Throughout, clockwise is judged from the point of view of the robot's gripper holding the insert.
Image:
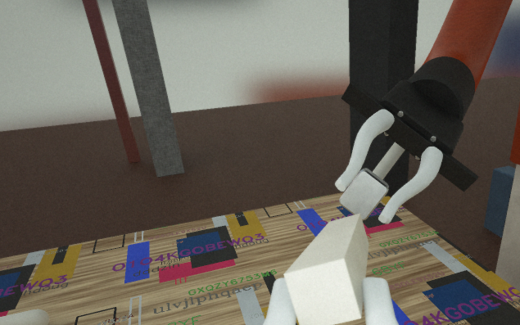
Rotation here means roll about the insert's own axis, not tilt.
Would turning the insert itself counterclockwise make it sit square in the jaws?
no
